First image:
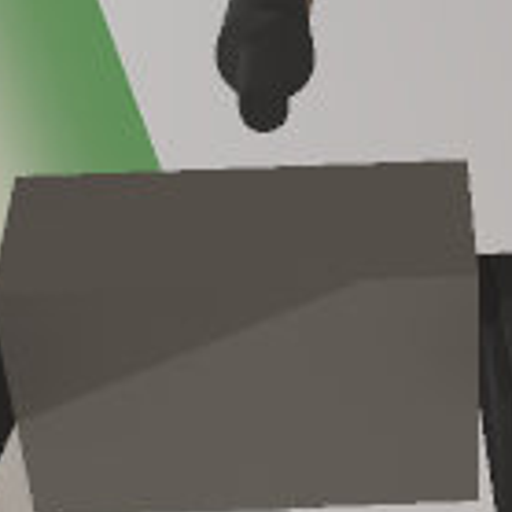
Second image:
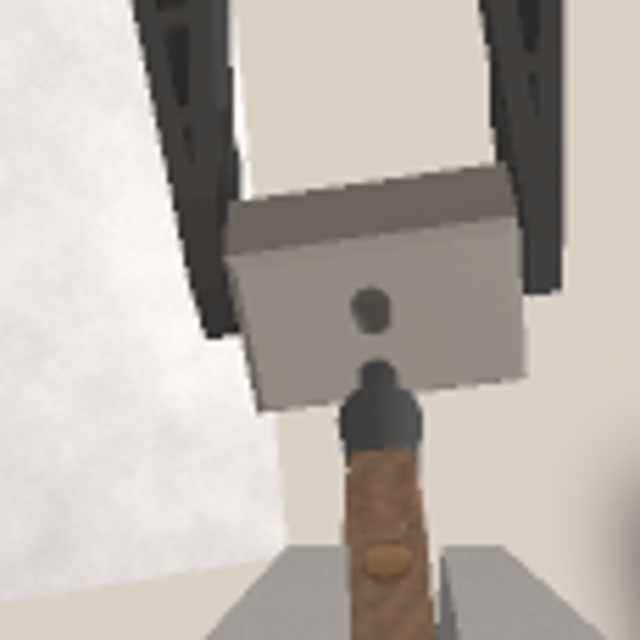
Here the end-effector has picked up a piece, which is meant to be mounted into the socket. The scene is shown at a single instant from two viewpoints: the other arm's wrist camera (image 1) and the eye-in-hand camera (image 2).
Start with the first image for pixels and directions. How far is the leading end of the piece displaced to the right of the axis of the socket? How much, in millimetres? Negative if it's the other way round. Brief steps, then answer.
Tip at [262, 108], socket at [263, 253]
Gap along the axis ≈ 18.2 mm
Pushed straight in, it lands at [256, 232]
Its miss has a component of 8.4 px to the left
Scale that way ≈ 12.57 px/mm
Offset = 8.4 / 12.57 = 0.7 mm
Final answer: -0.7
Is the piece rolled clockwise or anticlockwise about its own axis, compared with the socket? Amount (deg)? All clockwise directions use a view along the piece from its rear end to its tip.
clockwise, 2°
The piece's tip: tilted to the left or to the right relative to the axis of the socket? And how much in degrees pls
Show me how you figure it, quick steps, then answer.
Tip at [262, 108]
10 mm back along its center line: [265, 48]
If it were straight, that would be at [265, 48]
The difference has a component of 0.4 px to the right
At about 11.07 px/mm, that's 0.4 / 11.07 = 0.0 mm
Its rear end leans asin(0.0 / 10) = 0° that way
Final answer: 0°
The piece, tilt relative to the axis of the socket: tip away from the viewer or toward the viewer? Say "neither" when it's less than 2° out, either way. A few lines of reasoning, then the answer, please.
Tip at [262, 108]
10 mm back along its center line: [265, 48]
If it were straight, that would be at [265, 48]
The difference has a component of 0.5 px toward the viewer
At about 9.58 px/mm, that's 0.5 / 9.58 = 0.1 mm
Its rear end leans asin(0.1 / 10) = 1° that way, so its tip points away from the viewer
Final answer: neither
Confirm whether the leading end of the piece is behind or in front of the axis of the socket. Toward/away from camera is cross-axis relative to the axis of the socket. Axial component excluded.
in front
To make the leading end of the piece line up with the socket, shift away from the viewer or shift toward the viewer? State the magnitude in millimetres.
away, 2.0 mm
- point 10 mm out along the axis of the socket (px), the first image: [266, 182]
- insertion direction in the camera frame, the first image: [0.03, 0.63, -0.77]
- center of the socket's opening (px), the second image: [370, 312]
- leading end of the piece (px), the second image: [377, 378]
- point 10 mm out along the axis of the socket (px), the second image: [373, 356]
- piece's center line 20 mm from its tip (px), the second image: [384, 485]
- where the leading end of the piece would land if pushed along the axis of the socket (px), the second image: [372, 296]
